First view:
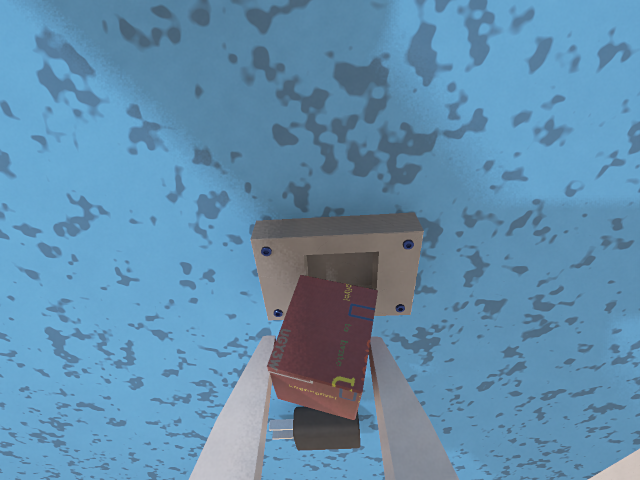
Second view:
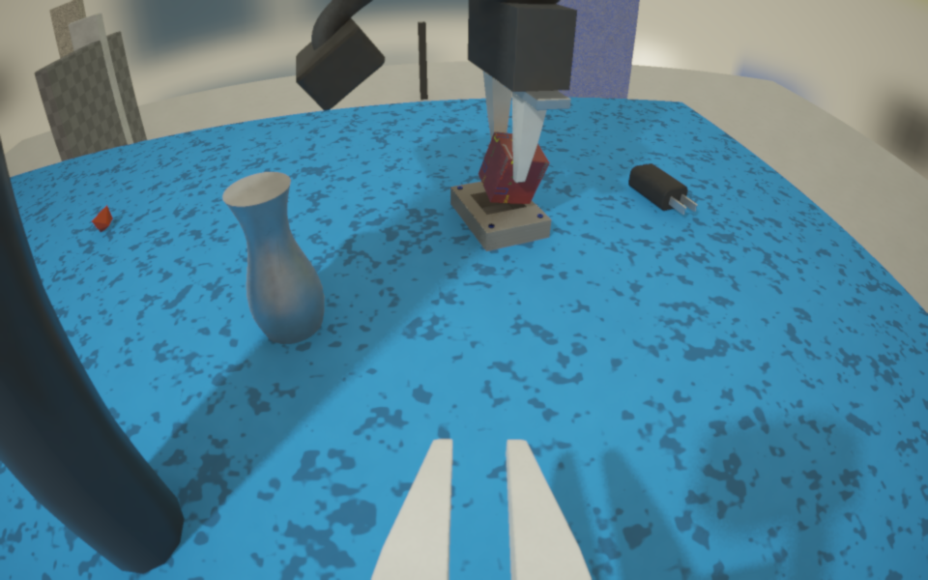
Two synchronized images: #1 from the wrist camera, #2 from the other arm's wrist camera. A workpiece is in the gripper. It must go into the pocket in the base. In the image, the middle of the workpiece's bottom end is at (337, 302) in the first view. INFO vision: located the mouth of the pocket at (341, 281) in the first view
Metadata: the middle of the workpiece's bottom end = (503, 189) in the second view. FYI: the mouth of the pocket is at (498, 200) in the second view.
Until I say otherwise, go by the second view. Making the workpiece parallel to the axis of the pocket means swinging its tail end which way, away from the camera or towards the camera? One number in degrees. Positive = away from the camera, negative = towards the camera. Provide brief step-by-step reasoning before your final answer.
Leading end at (503, 189)
10 mm back along its center line: (508, 178)
If it were straight, that would be at (504, 176)
The difference has a component of 1.0 px towards the camera
At about 0.66 px/mm, that's 1.0 / 0.66 = 1.5 mm
Its tail end leans asin(1.5 / 10) = 9° that way, so its leading end points away from the camera
=> 9

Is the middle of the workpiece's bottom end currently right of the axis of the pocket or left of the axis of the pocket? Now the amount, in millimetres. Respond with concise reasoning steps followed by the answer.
Leading end at (503, 189), pocket at (498, 200)
Gap along the axis ≈ 9.7 mm
Pushed straight in, it lands at (502, 201)
Its miss has a component of 4.9 px right
Scale that way ≈ 1.45 px/mm
Offset = 4.9 / 1.45 = 3.4 mm
=> right, 3.4 mm

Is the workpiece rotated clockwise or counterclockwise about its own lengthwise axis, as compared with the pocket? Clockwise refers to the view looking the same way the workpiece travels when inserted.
clockwise

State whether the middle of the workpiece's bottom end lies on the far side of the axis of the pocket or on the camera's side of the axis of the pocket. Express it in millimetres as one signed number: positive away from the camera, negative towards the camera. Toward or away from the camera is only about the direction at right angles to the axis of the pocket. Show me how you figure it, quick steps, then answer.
The second view: leading end at (503, 189), pocket at (498, 200)
The first view: leading end at (337, 302), pocket at (341, 281)
Let g be the gap along the axis, d the offset away from the second view's camera, and s the offset to the right in the second view
s ≈ 3.4 mm
In the second view it looks 7.9 mm out along the axis: 0.87 g + 0.49 d = 7.9
In the first view it looks -2.6 mm across the axis (right is positive): 0.87 d - 0.49 s = -2.6
Solving: g = 9.7 mm, d = -1.1 mm
=> -1.1

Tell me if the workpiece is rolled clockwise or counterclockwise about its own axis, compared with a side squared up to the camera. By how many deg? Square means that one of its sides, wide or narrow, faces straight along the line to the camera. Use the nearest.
counterclockwise, 33 degrees

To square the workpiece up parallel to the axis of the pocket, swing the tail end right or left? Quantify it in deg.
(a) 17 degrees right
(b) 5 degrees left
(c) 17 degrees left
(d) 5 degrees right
c

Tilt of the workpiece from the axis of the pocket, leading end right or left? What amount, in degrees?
left, 17 degrees
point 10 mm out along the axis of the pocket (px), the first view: (343, 298)
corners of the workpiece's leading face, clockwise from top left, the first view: (302, 274), (376, 289), (368, 327), (305, 313)
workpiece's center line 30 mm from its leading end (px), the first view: (318, 376)
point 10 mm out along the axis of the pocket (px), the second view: (498, 187)
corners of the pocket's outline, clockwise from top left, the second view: (469, 194), (508, 187), (527, 207), (486, 214)
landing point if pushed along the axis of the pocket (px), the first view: (336, 286)
